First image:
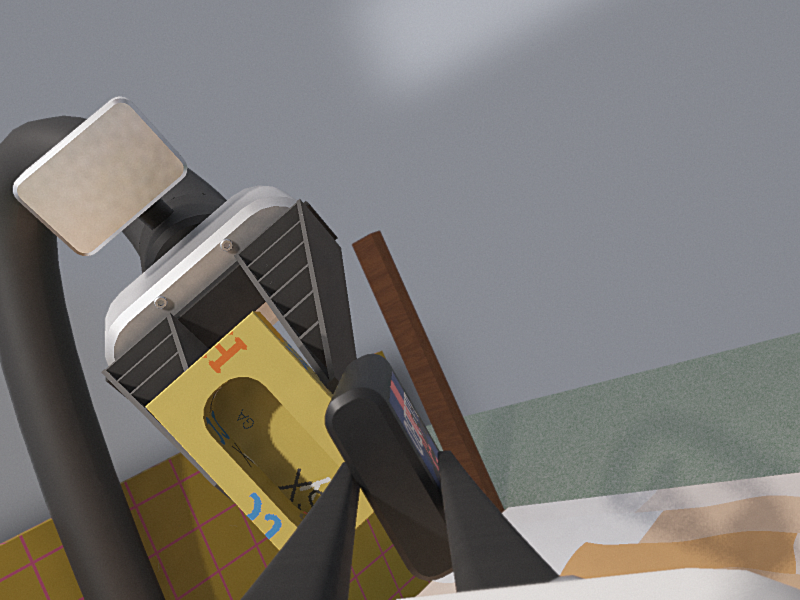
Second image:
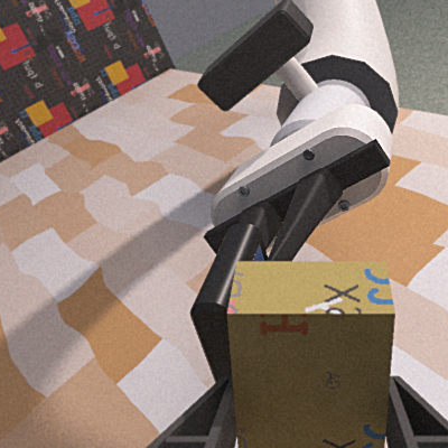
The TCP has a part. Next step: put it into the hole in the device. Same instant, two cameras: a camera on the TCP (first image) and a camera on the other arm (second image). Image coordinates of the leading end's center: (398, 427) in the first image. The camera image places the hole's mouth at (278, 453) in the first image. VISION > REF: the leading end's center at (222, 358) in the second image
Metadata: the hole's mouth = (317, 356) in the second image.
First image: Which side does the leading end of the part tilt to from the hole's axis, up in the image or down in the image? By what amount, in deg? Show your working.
Leading end at (398, 427)
30 mm back along its center line: (396, 471)
If it were straight, that would be at (414, 455)
The difference has a component of 16.6 px down in the image
At about 5.56 px/mm, that's 16.6 / 5.56 = 3.0 mm
Its back end leans asin(3.0 / 30) = 6° that way, so its leading end points up in the image
=> 6° up
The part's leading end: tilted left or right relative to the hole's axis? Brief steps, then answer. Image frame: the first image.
Leading end at (398, 427)
30 mm back along its center line: (396, 471)
If it were straight, that would be at (414, 455)
The difference has a component of 17.1 px left
At about 5.51 px/mm, that's 17.1 / 5.51 = 3.1 mm
Its back end leans asin(3.1 / 30) = 6° that way, so its leading end points right
=> right
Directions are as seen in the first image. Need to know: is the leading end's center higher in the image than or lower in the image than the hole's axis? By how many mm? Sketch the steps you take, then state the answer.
Leading end at (398, 427), hole at (278, 453)
Gap along the axis ≈ 10.9 mm
Pushed straight in, it lands at (393, 419)
Its miss has a component of 31.9 px up in the image
Scale that way ≈ 4.22 px/mm
Offset = 31.9 / 4.22 = 7.6 mm
=> 7.6 mm higher
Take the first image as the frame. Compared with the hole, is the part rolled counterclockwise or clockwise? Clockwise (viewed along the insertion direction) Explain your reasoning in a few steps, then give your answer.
Across its leading end, its midline runs from (381, 436) to (414, 418)
Matched to the hole, that would run from (384, 439) to (412, 415)
So it's rolled about 12° clockwise
=> clockwise
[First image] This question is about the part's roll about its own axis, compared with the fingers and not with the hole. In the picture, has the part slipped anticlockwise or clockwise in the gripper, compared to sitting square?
anticlockwise
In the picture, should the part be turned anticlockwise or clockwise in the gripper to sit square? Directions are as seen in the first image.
clockwise
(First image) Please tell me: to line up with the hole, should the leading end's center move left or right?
left
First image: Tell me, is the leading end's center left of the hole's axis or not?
no
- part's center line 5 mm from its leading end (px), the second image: (227, 344)
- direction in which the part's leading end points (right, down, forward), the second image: [-0.14, 0.41, -0.90]
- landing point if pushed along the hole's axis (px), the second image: (216, 393)
